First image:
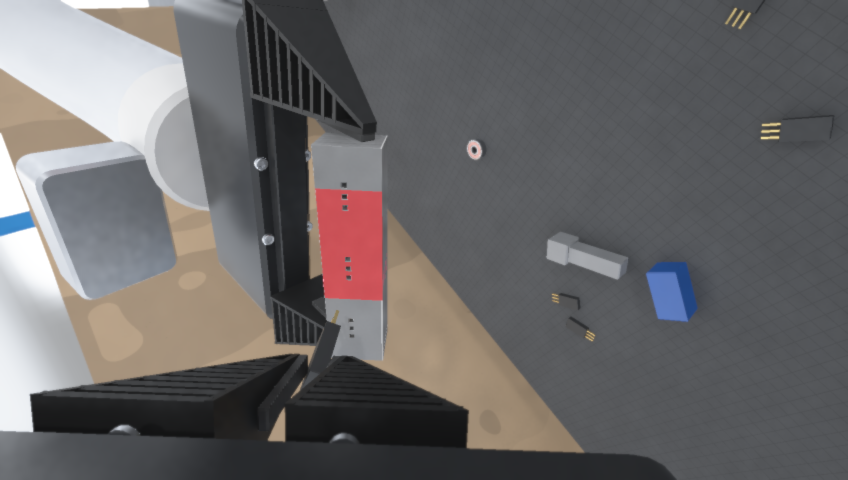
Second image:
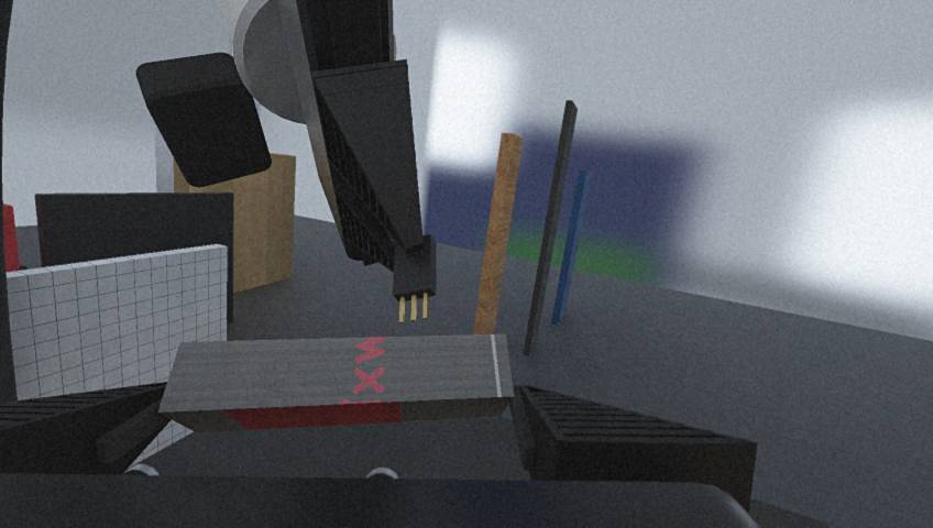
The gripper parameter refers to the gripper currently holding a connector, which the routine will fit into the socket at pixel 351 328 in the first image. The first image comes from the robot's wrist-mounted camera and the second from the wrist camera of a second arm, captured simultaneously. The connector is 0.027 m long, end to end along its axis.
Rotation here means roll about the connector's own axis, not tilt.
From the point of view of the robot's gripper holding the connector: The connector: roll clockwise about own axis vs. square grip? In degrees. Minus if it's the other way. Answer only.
23
